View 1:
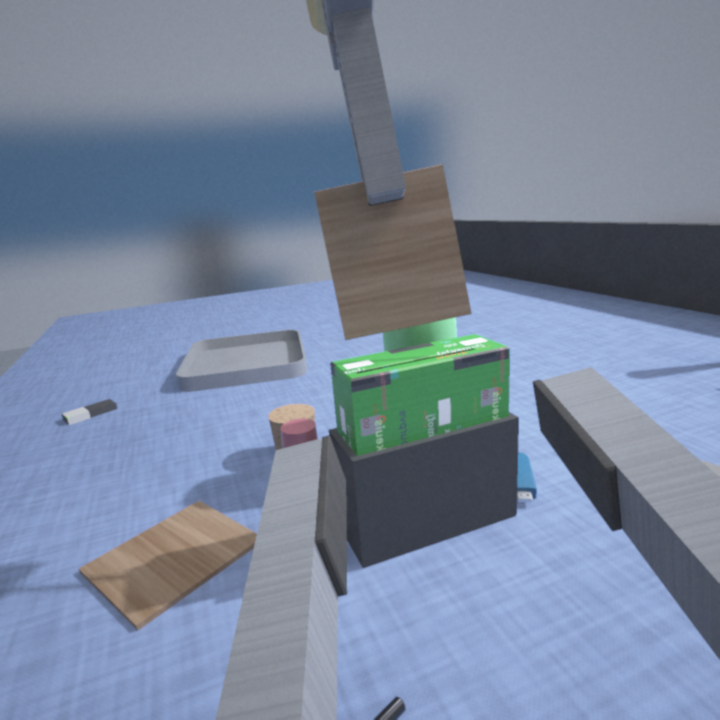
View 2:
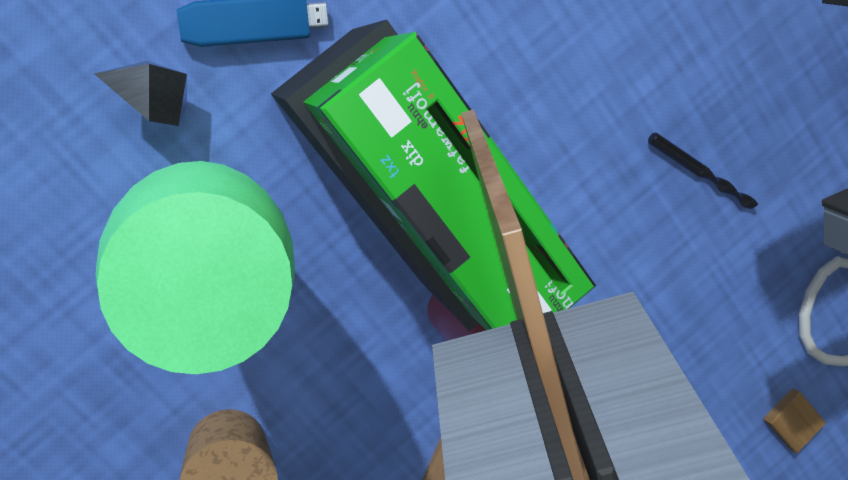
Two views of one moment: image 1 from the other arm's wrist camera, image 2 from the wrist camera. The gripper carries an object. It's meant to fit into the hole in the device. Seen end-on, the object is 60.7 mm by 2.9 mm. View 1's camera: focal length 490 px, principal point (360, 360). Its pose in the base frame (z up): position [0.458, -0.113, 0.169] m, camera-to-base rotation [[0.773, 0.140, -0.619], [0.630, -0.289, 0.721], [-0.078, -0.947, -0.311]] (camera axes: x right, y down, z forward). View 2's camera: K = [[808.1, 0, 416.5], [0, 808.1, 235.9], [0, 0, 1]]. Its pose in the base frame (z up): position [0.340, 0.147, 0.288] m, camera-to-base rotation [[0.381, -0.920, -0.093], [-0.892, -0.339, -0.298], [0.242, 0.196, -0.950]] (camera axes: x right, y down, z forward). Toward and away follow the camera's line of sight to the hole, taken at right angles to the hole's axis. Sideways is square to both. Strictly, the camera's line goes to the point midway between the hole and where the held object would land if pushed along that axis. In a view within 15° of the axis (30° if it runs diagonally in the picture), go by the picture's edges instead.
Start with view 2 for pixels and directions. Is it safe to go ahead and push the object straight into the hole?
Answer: No. Swing the object's tail end 15.5° up in the image and 5.5° away from the camera, pivoting on its leading end. Turn it 19.7° counterclockwise, as seen from its tail end. Move the object 7 mm up in the image and 3 mm away from the camera. Then push it straight in.

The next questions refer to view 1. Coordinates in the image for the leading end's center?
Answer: (408, 327)

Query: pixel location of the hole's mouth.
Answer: (417, 359)

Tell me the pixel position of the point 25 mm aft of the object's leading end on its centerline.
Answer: (397, 275)

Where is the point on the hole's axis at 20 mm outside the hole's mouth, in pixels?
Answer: (415, 318)

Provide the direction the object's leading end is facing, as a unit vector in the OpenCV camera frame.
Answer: [0.20, 0.98, 0.06]

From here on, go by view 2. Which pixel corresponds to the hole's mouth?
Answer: (502, 201)

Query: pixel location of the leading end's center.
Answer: (499, 231)

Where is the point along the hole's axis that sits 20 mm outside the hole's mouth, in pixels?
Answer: (532, 214)

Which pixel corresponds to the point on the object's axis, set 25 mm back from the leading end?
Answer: (514, 277)

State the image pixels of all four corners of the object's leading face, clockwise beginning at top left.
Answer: (461, 112), (473, 109), (533, 336), (522, 339)

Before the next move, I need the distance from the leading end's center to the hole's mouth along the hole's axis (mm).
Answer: 14

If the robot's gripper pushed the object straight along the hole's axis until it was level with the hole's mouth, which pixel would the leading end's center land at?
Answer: (480, 220)

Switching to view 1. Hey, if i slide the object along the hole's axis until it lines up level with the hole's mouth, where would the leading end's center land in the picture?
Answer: (409, 355)

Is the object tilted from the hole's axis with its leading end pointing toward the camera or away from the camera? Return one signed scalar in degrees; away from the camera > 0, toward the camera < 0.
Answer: -14.0

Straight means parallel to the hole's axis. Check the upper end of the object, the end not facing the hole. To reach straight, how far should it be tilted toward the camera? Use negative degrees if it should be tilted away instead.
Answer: 14.0°
